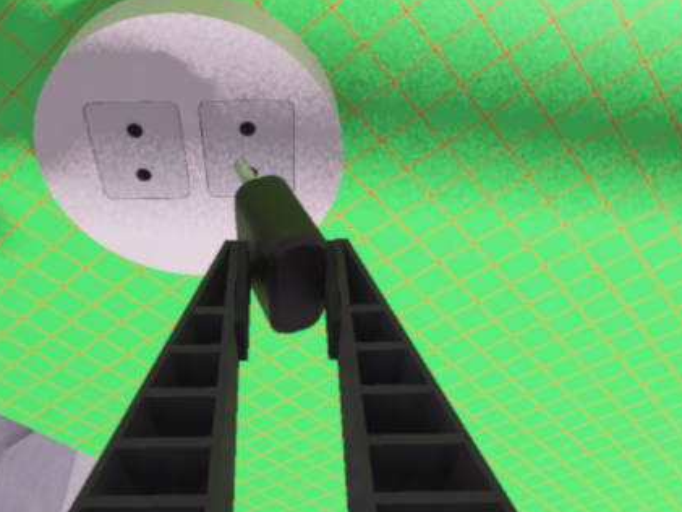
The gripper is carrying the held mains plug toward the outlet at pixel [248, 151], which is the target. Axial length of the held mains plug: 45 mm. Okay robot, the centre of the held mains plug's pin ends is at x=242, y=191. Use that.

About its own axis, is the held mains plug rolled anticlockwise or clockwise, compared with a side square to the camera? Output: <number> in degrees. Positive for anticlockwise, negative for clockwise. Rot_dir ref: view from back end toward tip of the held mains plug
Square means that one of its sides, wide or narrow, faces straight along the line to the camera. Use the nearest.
-21
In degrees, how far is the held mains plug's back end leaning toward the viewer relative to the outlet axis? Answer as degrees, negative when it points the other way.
3
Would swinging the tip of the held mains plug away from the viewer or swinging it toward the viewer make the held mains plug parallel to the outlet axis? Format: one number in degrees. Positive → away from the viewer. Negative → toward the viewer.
-3
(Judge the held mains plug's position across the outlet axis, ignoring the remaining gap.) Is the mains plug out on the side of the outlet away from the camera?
No
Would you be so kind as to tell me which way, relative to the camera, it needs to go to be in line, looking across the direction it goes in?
Away from the camera
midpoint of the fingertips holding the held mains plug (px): x=286, y=260
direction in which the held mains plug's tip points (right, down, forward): [-0.36, -0.61, 0.70]
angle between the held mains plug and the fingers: 22 degrees
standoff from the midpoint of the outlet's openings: 43.5 mm
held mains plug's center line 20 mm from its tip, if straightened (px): x=238, y=235
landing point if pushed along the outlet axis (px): x=247, y=117
